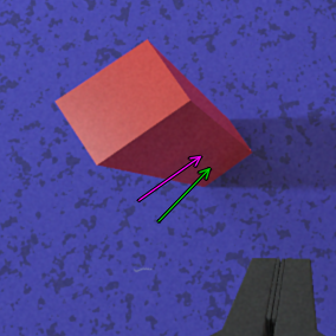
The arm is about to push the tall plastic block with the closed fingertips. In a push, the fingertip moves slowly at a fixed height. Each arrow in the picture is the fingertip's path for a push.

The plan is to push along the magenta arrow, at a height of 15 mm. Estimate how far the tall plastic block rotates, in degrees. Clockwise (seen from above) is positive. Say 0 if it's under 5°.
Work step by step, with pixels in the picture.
The push goes from (138, 200) to (200, 156).
In the picture, it goes mostly right.
The center of mass is at (184, 134). Projected to the push's height, it's at (210, 149).
The push's line passes through the center of mass.
Pushing right, through the center of mass, slides it with almost no turn.
Answer: 0
